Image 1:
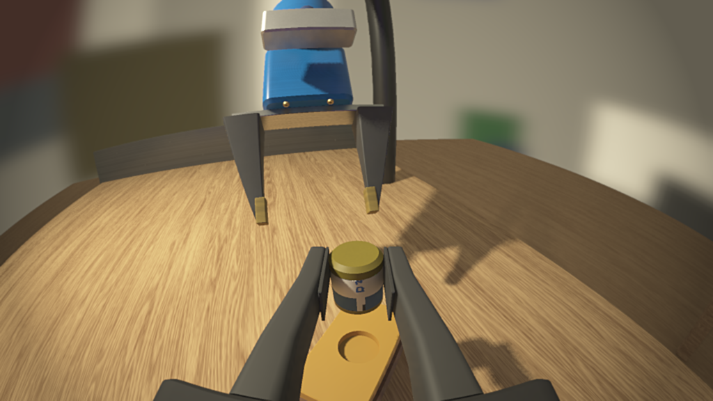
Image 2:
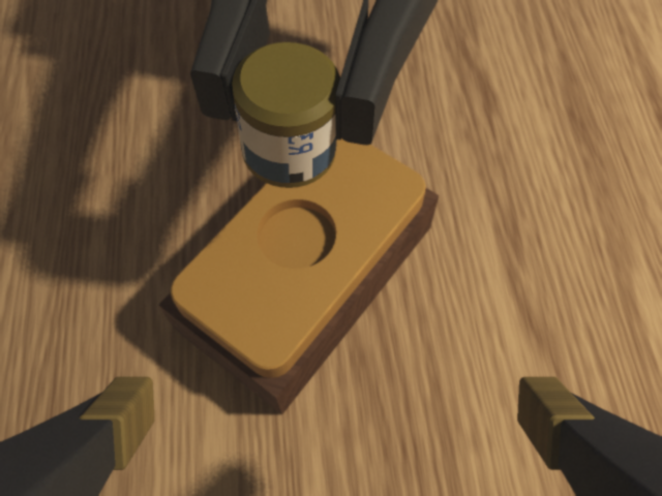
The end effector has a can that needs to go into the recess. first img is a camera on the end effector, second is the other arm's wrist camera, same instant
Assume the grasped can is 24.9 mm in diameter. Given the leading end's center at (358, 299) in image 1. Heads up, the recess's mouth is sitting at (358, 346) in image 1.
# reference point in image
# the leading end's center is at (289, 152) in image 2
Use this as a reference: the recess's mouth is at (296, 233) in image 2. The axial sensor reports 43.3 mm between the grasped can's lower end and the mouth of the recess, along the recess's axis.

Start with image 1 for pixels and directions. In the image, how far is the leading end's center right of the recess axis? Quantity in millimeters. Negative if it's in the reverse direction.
-0.3
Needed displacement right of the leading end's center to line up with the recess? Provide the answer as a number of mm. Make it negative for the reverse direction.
0.3
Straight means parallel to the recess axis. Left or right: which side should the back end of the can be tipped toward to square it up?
Right
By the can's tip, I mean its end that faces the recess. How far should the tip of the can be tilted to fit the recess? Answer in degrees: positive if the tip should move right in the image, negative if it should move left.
-3°
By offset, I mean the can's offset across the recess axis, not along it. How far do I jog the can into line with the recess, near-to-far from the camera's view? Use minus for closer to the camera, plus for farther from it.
+0.9 mm
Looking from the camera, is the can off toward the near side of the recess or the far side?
Near side
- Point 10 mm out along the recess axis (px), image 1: (358, 337)
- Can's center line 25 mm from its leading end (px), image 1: (355, 260)
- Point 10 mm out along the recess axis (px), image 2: (294, 217)
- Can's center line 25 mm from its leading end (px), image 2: (287, 89)
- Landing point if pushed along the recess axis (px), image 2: (298, 230)
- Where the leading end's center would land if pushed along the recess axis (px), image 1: (358, 347)
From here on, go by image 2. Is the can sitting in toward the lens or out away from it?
out
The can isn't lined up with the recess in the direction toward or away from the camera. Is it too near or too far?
Too far
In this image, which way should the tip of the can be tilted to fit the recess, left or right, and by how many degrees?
Right, 3 degrees
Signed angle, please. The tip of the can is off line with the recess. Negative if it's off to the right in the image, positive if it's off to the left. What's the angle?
3°
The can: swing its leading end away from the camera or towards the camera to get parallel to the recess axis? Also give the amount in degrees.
Towards, 1 degree
